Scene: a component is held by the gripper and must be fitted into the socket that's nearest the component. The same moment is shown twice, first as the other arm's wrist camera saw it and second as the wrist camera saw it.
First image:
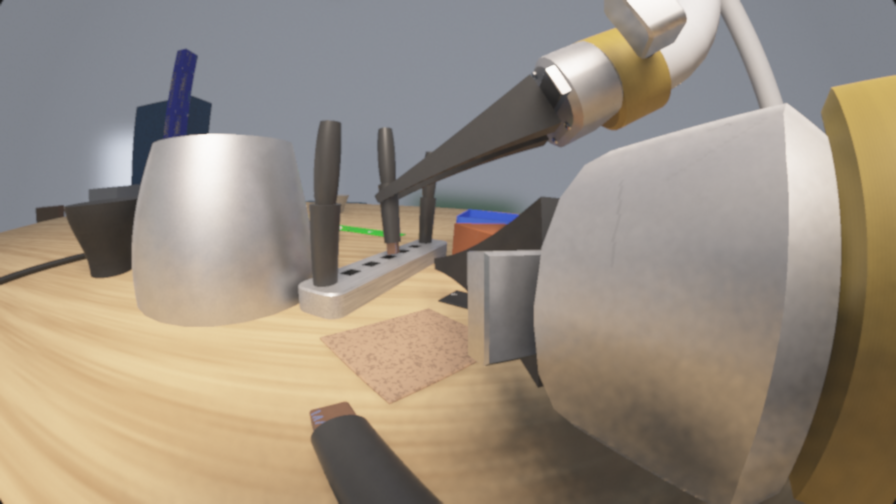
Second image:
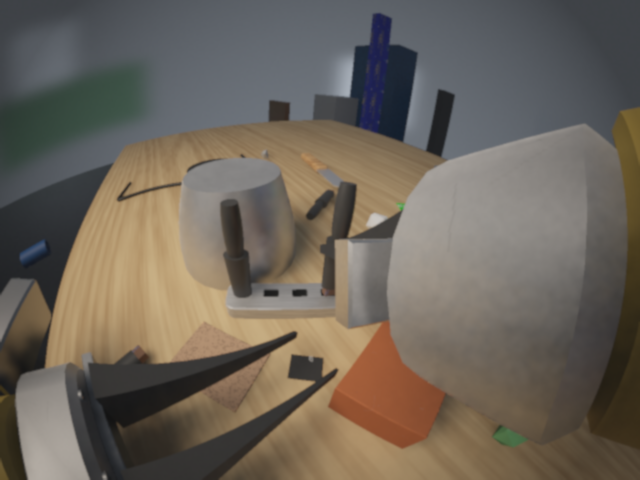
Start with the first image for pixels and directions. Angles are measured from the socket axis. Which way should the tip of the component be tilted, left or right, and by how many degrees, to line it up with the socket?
Left, 7 degrees
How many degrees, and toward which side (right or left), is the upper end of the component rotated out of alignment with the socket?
7° to the left
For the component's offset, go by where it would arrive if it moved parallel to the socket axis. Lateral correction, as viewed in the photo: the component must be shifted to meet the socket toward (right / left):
Left
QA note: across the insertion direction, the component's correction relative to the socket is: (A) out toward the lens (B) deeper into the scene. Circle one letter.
B
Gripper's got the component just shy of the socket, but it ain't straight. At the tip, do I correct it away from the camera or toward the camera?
Away
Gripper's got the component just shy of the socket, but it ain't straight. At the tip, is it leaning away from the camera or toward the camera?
Toward
